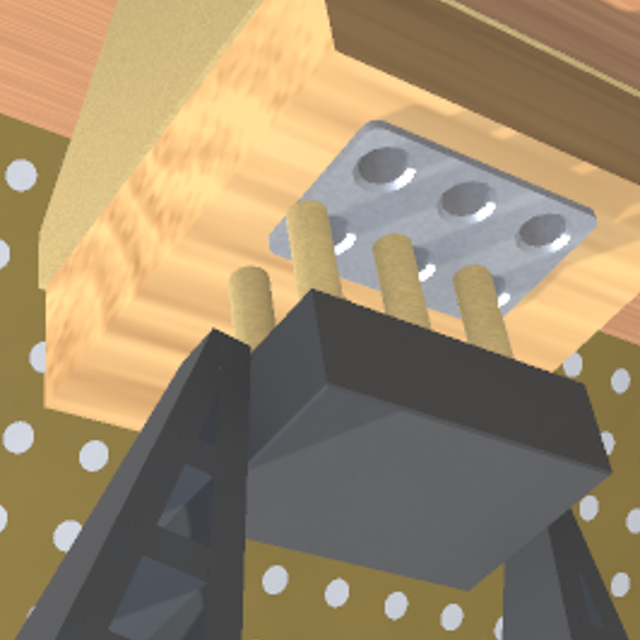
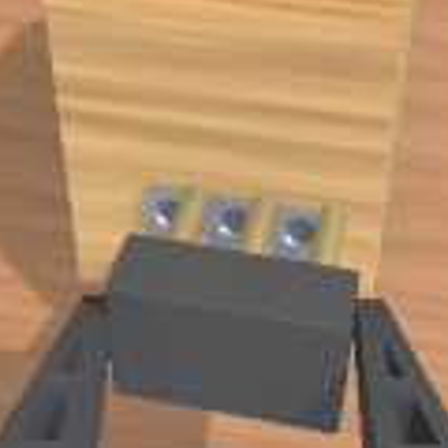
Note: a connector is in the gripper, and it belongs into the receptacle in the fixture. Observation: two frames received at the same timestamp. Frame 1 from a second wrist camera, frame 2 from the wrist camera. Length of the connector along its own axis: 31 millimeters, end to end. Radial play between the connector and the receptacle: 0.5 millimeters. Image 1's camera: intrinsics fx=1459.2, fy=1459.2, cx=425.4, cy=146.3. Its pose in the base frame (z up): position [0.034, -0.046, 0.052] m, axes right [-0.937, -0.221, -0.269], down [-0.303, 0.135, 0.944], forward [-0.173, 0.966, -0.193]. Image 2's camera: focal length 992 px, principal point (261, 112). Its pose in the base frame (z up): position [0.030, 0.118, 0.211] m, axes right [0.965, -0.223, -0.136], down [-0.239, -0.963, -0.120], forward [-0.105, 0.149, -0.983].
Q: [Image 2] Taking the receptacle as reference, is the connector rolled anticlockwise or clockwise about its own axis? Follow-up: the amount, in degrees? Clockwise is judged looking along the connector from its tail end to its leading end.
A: clockwise, 1 deg
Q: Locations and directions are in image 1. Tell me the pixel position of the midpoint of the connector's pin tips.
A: (362, 278)
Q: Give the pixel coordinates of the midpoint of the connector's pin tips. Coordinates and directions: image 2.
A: (263, 229)
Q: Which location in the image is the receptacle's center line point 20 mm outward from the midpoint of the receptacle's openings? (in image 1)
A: (470, 368)
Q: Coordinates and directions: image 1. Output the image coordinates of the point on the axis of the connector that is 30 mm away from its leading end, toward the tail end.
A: (404, 495)
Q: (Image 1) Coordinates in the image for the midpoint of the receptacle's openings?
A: (436, 235)
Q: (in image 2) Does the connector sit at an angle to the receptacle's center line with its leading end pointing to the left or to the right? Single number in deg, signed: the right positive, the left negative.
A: 0
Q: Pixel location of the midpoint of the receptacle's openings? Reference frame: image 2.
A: (235, 247)
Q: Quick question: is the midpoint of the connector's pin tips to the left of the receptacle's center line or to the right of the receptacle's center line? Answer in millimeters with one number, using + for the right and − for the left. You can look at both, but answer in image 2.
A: 4.0
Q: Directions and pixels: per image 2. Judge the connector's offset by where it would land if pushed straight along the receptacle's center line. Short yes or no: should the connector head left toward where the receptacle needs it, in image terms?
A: Yes
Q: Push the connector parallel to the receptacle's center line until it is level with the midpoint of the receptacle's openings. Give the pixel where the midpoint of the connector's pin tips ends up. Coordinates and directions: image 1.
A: (359, 262)
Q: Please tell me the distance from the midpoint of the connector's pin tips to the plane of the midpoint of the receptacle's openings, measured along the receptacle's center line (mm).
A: 2.6 mm
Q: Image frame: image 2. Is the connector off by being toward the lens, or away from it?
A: Toward the lens, 9.0 mm.
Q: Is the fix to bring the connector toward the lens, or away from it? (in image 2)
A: Away from the lens, 9.0 mm.
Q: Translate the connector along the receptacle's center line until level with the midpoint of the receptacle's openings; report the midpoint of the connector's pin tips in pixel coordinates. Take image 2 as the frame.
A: (266, 220)
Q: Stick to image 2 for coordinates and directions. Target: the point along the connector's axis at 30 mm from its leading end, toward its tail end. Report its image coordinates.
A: (224, 361)
